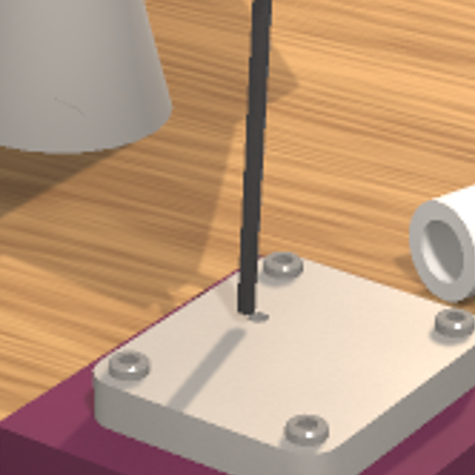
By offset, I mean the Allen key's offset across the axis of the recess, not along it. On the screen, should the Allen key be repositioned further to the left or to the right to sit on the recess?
It should be repositioned further to the right.

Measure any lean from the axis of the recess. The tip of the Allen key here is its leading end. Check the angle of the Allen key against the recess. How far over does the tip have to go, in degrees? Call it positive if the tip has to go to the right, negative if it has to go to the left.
+2°

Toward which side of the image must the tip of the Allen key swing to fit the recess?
Right

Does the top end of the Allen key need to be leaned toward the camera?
No

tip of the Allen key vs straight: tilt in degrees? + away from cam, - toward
+3°

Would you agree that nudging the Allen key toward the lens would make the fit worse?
Yes

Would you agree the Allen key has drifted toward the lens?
Yes

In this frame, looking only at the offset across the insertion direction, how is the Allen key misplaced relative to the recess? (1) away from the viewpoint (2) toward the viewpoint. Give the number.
2
